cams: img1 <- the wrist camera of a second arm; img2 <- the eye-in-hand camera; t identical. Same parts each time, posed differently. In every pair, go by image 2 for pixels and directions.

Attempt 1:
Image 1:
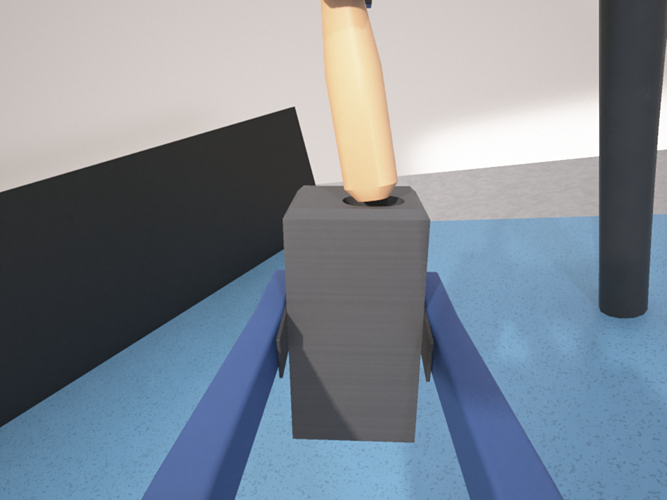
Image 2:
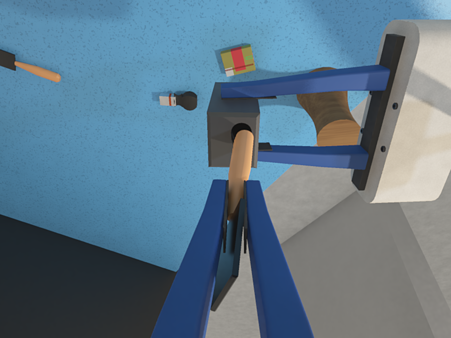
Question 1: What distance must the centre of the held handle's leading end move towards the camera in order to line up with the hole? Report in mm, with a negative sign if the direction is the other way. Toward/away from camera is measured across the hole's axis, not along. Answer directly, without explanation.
0.2
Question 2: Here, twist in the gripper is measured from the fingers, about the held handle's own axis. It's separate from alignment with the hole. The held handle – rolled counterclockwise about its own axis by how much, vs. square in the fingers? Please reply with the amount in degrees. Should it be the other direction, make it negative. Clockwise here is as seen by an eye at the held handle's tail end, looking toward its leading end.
-17
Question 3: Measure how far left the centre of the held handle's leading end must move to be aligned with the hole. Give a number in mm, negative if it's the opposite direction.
1.8
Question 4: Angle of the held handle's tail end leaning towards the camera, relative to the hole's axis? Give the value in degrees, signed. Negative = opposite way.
-10
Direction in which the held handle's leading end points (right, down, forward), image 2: [0.12, -0.64, 0.76]

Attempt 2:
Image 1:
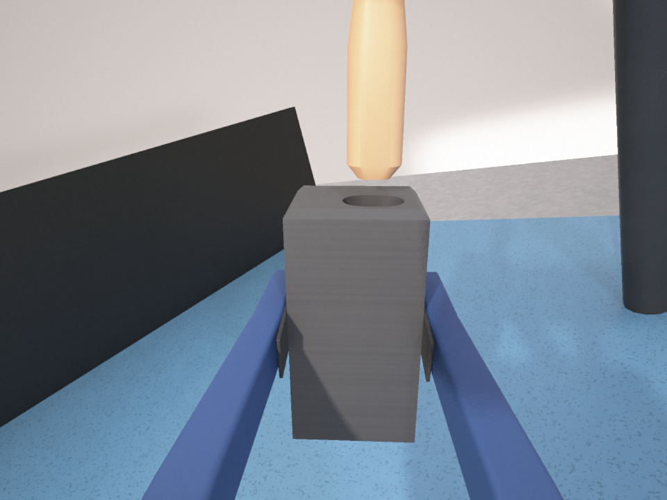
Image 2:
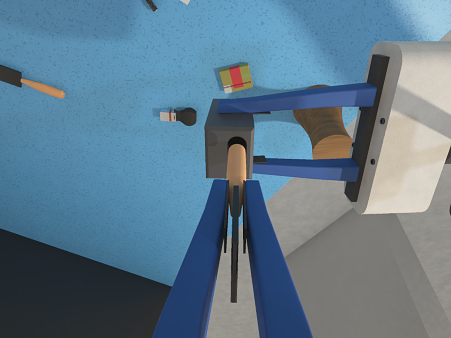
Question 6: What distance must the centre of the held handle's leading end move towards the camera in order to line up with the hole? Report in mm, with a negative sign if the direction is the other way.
0.0
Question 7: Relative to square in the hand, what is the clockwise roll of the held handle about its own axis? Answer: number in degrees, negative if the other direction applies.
0
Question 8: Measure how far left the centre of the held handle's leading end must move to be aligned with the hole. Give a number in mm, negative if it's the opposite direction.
0.0
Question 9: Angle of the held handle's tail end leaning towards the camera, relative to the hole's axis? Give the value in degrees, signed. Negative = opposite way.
0
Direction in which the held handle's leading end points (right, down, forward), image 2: [0.04, -0.45, 0.89]
